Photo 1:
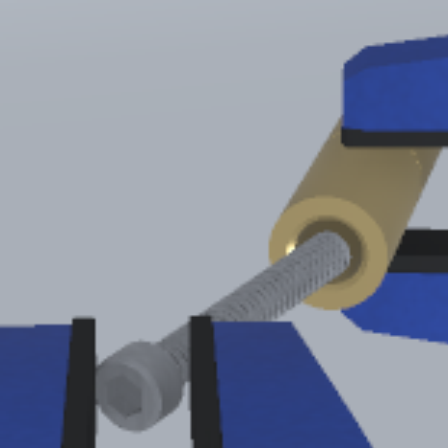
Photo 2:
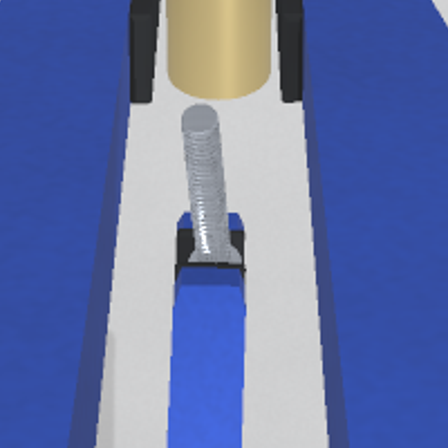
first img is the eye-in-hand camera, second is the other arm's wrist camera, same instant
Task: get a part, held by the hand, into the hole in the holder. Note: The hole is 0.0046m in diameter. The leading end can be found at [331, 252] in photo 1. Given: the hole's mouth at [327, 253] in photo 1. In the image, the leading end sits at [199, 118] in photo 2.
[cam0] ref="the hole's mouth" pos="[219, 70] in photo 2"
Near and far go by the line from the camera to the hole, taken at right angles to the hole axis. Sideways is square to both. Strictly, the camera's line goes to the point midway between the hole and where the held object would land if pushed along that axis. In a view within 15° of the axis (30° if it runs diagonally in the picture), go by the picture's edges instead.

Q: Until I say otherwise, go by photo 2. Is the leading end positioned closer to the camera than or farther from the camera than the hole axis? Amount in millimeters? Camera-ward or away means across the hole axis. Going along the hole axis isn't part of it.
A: 0.9 mm closer
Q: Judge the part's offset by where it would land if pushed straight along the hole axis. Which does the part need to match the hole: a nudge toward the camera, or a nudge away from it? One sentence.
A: It needs a nudge away from the camera.
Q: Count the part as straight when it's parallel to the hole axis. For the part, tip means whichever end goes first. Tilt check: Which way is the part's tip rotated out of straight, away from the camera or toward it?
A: The tip is rotated 19° toward the camera.
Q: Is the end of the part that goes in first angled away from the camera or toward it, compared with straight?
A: toward
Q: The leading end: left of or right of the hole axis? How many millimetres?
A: 1.5 mm left
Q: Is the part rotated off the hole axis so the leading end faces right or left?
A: left
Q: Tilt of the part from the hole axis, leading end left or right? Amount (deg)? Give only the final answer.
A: 3 deg left
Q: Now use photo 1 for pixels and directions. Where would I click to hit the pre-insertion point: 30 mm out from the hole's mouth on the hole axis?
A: [231, 435]
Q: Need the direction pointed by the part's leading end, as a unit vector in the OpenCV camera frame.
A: [0.49, -0.33, 0.81]
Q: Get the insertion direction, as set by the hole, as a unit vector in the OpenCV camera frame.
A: [0.18, -0.32, 0.93]
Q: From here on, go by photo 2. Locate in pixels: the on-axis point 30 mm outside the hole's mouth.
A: [219, 369]
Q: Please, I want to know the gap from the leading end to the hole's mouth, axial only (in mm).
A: 3.8
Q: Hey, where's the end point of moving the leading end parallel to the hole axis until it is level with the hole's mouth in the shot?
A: [199, 77]
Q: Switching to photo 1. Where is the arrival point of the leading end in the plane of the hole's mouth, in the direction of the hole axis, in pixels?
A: [341, 232]
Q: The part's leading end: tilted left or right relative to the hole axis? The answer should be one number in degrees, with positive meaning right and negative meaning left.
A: 16
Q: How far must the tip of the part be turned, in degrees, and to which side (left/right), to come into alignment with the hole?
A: 16 degrees, left
